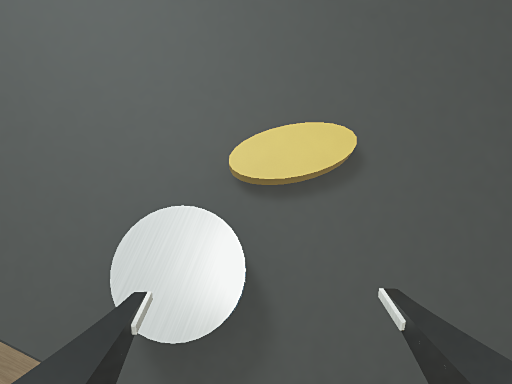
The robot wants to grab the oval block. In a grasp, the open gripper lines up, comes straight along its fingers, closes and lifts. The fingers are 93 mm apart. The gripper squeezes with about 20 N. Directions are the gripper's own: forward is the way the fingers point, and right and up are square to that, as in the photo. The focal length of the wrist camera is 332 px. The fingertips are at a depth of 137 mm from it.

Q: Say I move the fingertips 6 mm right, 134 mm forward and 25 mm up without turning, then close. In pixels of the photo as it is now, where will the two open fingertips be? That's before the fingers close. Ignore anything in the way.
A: (205, 165) and (325, 164)

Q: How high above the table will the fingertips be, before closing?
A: 13 mm

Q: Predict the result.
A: A finger hits the oval block on the way in.

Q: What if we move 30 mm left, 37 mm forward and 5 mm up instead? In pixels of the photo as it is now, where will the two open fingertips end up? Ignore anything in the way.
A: (112, 244) and (293, 242)

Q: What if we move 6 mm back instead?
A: (148, 303) and (383, 300)

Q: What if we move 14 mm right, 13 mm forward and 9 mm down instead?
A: (193, 295) and (396, 292)

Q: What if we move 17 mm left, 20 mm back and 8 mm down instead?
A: (91, 347) and (349, 342)

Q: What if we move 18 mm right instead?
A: (197, 294) and (421, 291)

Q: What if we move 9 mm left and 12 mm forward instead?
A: (139, 279) and (347, 277)

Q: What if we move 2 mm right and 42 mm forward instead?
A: (178, 249) and (353, 247)

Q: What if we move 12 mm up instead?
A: (150, 268) and (381, 265)
